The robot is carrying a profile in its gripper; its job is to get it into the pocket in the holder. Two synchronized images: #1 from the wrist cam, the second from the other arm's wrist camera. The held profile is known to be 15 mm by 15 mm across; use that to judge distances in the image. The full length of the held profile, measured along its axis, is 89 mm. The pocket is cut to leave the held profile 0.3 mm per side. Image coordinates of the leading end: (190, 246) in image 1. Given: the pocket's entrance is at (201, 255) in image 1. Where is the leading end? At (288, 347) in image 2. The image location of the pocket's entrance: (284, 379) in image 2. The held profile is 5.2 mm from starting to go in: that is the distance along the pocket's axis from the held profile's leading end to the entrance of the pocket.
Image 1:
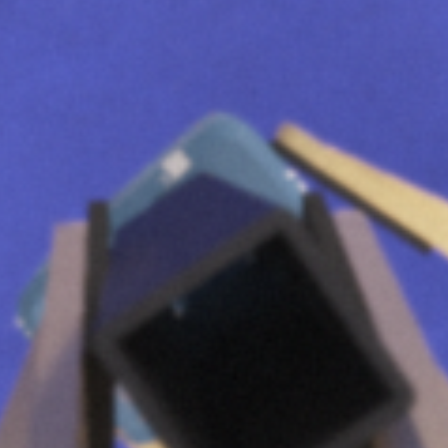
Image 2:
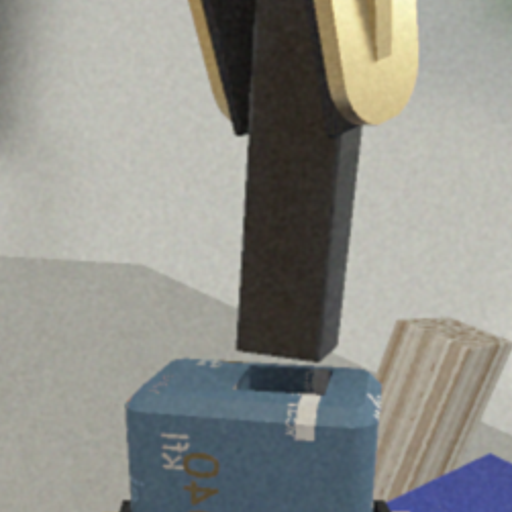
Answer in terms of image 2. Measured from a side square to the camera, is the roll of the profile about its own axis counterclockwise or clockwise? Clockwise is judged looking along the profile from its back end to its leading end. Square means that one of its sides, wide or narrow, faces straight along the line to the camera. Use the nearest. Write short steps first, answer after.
Across its leading end, its midline runs from (248, 341) to (329, 353)
Square to the camera, that would run from (245, 344) to (331, 350)
So it's rolled about 15° clockwise
Final answer: Clockwise
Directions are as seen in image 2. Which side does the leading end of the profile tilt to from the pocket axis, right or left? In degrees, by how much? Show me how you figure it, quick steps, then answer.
Leading end at (288, 347)
30 mm back along its center line: (303, 165)
If it were straight, that would be at (293, 165)
The difference has a component of 10.4 px right
At about 6.26 px/mm, that's 10.4 / 6.26 = 1.7 mm
Its back end leans asin(1.7 / 30) = 3° that way, so its leading end points left
Final answer: Left, 3 degrees
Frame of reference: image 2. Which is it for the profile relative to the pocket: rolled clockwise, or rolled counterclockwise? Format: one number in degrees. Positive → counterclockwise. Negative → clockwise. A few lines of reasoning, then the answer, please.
Across its leading end, its midline runs from (248, 341) to (329, 353)
Matched to the pocket, that would run from (246, 343) to (330, 352)
So it's rolled about 8° clockwise
Final answer: -8
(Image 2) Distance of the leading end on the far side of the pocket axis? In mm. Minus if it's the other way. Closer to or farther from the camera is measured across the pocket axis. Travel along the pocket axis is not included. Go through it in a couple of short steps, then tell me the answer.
Leading end at (288, 347), pocket at (284, 379)
Gap along the axis ≈ 5.2 mm
Pushed straight in, it lands at (287, 375)
Its miss has a component of 3.7 px farther from the camera
Scale that way ≈ 1.6 px/mm
Offset = 3.7 / 1.6 = 2.3 mm
Final answer: 2.3
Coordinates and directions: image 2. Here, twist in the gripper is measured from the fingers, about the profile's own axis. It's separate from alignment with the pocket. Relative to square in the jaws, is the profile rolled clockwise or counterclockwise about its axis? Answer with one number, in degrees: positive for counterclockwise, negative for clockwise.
32
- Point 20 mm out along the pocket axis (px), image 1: (204, 278)
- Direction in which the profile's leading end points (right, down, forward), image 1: [0.00, 0.03, 1.00]
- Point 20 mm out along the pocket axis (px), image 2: (287, 263)
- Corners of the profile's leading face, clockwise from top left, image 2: (233, 351), (261, 333), (339, 344), (319, 363)
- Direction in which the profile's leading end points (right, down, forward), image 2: [-0.05, 0.93, 0.36]
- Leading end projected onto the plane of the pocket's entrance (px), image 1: (190, 241)
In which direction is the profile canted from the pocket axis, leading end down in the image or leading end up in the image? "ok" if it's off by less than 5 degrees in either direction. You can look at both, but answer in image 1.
ok
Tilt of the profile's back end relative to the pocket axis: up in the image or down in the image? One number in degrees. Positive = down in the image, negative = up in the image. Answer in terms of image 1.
-3
